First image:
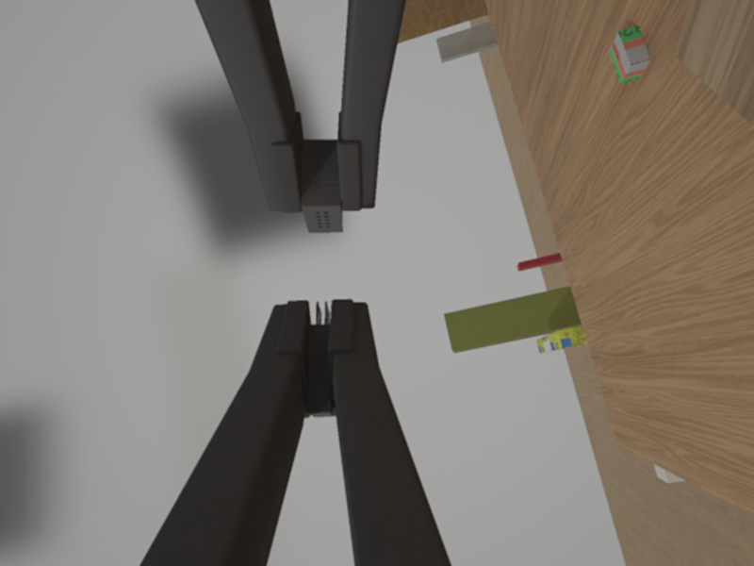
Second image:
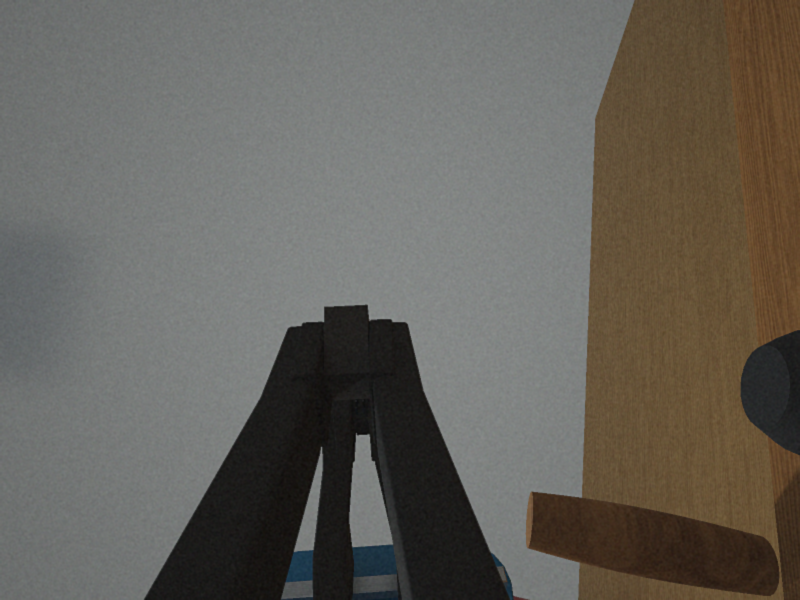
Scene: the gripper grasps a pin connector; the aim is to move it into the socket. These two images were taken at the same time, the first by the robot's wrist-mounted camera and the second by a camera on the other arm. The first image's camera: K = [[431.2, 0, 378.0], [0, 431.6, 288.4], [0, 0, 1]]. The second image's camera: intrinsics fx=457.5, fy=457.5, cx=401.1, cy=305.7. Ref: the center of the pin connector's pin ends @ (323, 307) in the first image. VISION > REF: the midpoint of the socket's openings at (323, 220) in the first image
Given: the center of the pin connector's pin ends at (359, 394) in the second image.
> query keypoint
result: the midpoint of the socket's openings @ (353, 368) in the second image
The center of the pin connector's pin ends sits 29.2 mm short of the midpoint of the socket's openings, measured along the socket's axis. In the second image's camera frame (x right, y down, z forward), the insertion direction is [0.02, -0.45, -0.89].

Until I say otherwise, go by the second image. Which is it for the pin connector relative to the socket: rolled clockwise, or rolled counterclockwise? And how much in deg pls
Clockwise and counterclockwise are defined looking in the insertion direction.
0°
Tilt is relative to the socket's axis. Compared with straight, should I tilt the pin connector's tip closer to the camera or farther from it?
Closer to the camera.
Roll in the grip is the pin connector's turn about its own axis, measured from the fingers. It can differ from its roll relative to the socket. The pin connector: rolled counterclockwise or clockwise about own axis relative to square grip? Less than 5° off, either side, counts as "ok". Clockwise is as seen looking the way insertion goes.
ok
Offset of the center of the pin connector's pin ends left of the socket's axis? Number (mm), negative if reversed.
0.0
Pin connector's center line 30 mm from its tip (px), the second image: (363, 417)
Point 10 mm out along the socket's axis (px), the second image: (355, 378)
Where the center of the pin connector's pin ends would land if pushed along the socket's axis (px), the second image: (353, 368)
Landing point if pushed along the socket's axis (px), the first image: (323, 220)
